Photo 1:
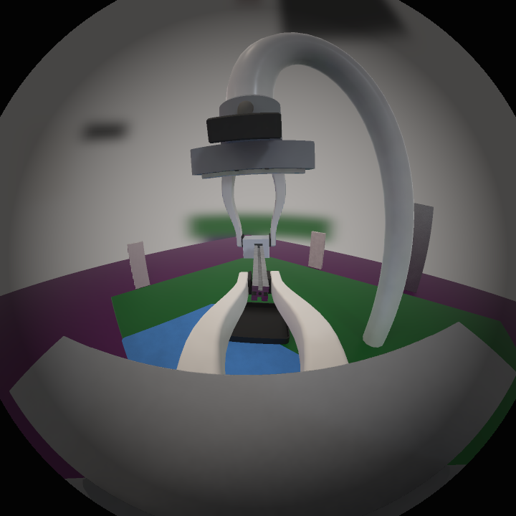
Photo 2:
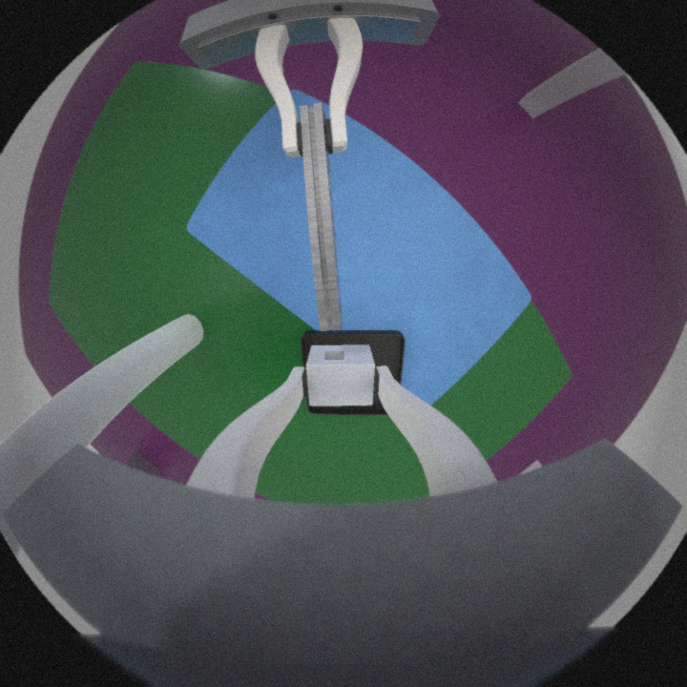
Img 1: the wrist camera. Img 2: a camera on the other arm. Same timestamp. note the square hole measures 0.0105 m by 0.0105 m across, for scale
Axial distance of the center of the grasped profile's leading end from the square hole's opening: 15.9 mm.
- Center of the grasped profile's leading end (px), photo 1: (258, 249)
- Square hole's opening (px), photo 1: (258, 247)
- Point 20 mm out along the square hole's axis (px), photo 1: (257, 252)
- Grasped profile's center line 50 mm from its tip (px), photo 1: (258, 262)
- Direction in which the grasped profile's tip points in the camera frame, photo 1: [-0.01, -0.28, 0.96]
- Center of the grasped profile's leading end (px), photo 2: (331, 326)
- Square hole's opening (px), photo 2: (334, 355)
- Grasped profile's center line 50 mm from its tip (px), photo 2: (321, 222)
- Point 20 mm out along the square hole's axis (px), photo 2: (333, 318)
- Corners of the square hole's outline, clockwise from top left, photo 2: (324, 351), (344, 351), (344, 359), (323, 359)
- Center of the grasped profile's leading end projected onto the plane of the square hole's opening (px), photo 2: (332, 356)
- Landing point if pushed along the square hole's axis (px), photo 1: (259, 246)
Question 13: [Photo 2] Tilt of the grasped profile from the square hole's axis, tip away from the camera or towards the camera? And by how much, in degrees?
Away, 1°
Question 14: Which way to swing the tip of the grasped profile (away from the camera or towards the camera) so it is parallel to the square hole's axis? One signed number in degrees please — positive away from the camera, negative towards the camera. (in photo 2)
-1
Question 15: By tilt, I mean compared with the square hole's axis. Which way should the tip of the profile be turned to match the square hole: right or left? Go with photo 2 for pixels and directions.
Left
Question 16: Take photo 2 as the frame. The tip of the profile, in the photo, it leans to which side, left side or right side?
right
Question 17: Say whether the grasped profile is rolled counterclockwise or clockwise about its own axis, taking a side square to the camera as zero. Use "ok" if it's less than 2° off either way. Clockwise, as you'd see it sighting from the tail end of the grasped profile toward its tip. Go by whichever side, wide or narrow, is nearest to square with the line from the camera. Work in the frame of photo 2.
Clockwise
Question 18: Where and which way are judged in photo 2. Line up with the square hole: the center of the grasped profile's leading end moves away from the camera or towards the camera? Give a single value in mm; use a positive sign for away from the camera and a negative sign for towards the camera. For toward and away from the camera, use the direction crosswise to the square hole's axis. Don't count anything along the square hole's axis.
1.5
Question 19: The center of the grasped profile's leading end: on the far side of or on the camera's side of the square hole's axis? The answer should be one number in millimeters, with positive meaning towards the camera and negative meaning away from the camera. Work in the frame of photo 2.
1.5
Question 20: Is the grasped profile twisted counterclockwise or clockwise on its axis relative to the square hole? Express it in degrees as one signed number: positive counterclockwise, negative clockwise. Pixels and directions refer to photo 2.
-6
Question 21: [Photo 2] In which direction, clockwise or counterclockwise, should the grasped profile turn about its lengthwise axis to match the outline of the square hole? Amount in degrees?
Counterclockwise, 6°
